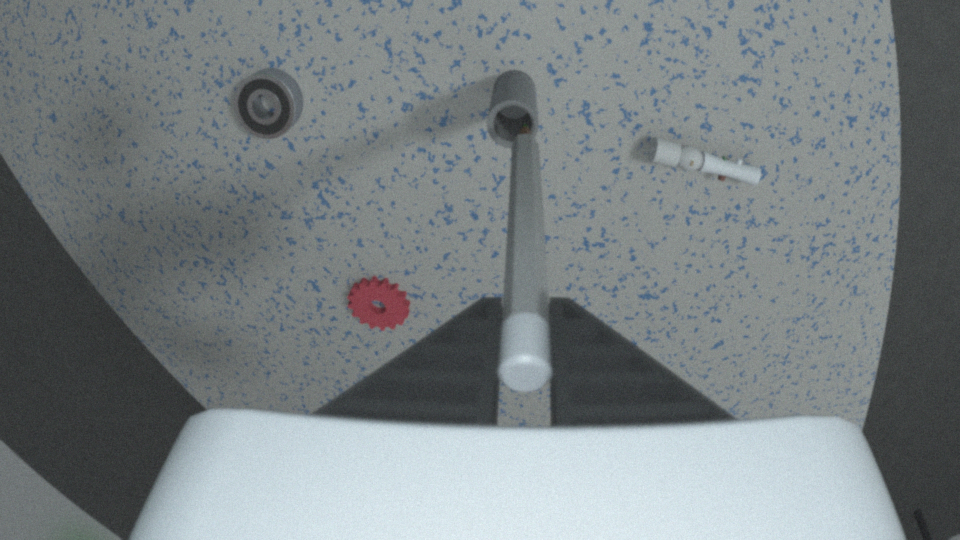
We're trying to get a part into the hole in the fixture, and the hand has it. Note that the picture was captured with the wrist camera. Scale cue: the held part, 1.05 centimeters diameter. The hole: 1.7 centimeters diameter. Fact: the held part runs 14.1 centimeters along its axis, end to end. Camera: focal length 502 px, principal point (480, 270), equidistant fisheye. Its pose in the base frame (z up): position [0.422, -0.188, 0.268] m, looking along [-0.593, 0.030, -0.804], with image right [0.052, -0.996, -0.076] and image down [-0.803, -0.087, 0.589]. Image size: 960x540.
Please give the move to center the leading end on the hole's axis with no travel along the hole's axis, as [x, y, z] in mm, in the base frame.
[-1.5, 5.3, 0.0]
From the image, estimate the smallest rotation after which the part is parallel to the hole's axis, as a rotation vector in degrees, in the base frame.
[0, 0, 0]
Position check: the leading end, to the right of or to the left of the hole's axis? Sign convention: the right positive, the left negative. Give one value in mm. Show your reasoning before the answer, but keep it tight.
Leading end at (525, 125), hole at (512, 125)
Gap along the axis ≈ 2.9 mm
Pushed straight in, it lands at (525, 122)
Its miss has a component of 12.3 px to the right
Scale that way ≈ 2.29 px/mm
Offset = 12.3 / 2.29 = 5.4 mm
So: 5.4
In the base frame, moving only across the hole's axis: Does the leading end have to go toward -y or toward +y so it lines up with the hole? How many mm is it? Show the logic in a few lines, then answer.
Move to the right ≈ -5.4 mm, along [0.07, -1.00, 0.00]
Move further from the camera ≈ 1.2 mm, along [-1.00, -0.07, 0.00]
y: -5.4 × -1.0 + 1.2 × -0.07 = 5.3 mm
So: +y, 5.3 mm
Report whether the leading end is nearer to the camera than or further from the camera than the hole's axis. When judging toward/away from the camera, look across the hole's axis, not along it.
Nearer
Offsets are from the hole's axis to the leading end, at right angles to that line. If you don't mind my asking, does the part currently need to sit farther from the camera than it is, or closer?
farther
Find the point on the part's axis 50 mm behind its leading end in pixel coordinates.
(525, 173)
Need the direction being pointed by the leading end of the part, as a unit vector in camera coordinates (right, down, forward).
[0.08, -0.59, 0.80]
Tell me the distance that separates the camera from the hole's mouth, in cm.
22.3 cm
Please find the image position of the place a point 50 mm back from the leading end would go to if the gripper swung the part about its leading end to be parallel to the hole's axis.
(525, 173)
